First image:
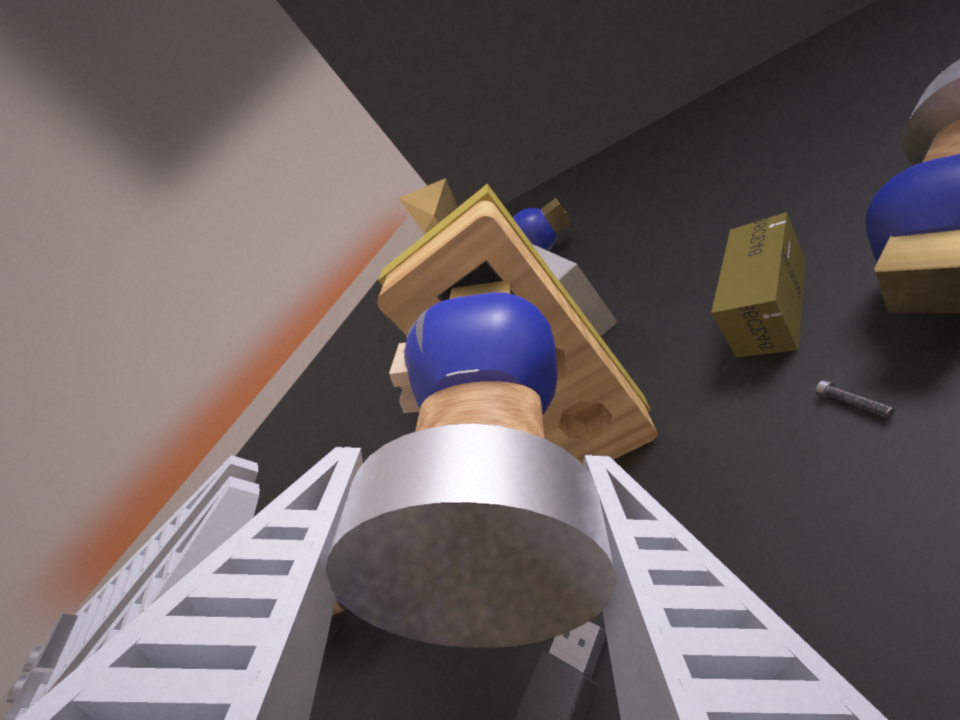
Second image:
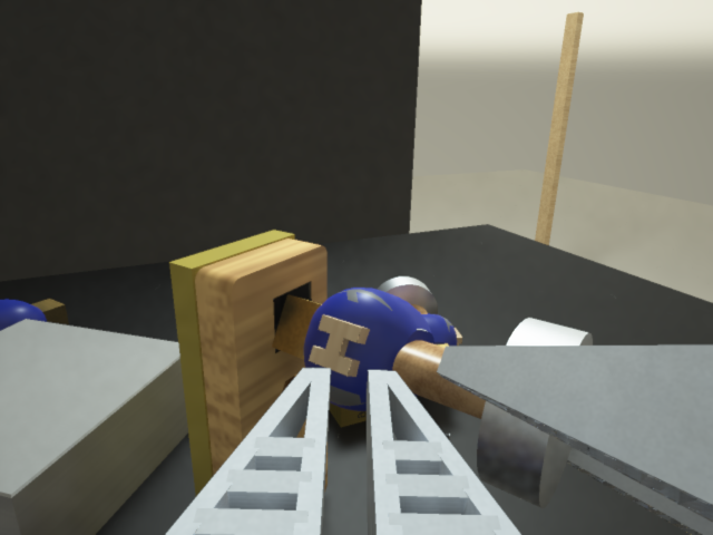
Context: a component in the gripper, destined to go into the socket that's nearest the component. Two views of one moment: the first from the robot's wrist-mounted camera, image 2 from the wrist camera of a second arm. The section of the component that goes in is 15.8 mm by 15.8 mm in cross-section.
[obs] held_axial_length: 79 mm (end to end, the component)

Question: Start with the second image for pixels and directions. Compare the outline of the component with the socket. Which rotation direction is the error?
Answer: Clockwise
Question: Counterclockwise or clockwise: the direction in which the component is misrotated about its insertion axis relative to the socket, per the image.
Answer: clockwise
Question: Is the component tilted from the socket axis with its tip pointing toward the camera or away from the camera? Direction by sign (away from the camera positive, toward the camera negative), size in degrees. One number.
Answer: +2
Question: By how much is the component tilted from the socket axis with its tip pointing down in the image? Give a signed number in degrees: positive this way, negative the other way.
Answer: -1
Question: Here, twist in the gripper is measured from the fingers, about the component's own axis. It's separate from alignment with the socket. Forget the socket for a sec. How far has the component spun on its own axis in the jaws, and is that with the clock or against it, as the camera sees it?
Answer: 13 degrees against the clock
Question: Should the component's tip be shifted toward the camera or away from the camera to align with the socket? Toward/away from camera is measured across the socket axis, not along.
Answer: Toward
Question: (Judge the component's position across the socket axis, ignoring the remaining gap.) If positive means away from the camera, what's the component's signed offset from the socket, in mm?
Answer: +1.1 mm
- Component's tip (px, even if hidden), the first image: [485, 308]
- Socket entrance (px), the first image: [480, 301]
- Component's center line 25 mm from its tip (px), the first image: [482, 360]
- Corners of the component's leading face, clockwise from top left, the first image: [453, 288], [507, 280], [515, 327], [464, 333]
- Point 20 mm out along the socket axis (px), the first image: [480, 339]
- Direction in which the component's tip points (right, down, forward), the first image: [0.04, -0.59, 0.81]
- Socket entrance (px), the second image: [293, 316]
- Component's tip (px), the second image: [295, 323]
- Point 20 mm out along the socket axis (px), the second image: [348, 333]
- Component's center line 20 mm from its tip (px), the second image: [348, 342]
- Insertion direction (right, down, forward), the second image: [-0.84, -0.19, 0.51]
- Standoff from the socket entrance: 0.6 mm
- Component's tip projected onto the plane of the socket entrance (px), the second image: [293, 323]
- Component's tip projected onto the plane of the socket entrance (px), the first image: [485, 307]
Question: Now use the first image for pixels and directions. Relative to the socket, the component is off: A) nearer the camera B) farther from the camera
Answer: B
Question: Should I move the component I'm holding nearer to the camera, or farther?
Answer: I should move it nearer.
